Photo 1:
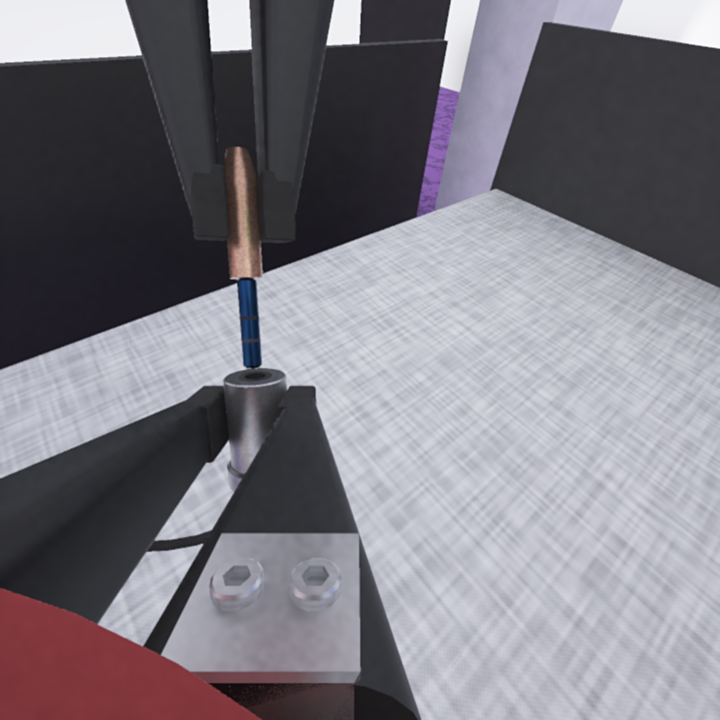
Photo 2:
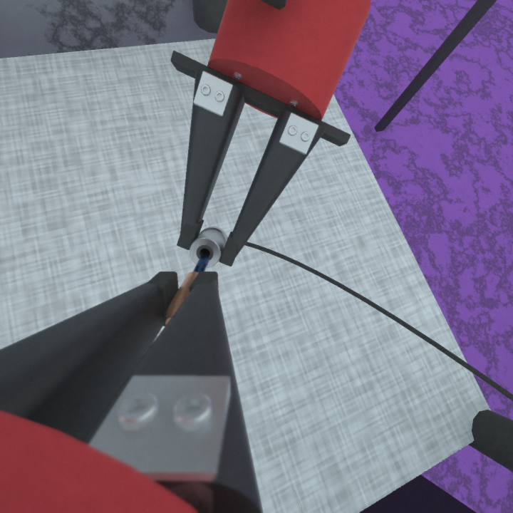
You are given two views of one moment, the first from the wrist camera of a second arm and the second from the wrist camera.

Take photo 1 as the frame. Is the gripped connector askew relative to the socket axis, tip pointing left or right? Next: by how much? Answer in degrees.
0 degrees

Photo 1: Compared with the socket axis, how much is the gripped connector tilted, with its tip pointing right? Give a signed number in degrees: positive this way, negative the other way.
0

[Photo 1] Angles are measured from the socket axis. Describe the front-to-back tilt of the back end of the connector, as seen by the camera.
Leaning away from the camera

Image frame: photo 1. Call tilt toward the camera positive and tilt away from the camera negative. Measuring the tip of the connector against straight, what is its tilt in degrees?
+7°

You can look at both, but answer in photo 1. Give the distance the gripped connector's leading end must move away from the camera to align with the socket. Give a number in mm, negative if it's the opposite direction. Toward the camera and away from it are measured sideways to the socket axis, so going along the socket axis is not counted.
-3.2
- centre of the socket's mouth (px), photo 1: [255, 376]
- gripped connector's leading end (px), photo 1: [253, 367]
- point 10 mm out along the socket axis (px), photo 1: [253, 347]
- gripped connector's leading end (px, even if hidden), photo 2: [204, 258]
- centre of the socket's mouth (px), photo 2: [204, 253]
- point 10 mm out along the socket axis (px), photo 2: [202, 257]
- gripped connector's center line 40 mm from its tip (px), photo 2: [190, 289]
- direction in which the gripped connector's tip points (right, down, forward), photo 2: [0.01, -0.38, 0.92]
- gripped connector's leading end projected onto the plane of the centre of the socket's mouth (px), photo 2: [205, 257]
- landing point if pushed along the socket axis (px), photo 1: [253, 373]

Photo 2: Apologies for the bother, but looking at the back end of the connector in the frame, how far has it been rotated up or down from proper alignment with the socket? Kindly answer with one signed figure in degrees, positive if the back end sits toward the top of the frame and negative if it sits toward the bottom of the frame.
-7°

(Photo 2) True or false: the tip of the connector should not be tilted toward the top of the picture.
True

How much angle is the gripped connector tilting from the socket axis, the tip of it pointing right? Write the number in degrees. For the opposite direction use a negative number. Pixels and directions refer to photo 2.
1
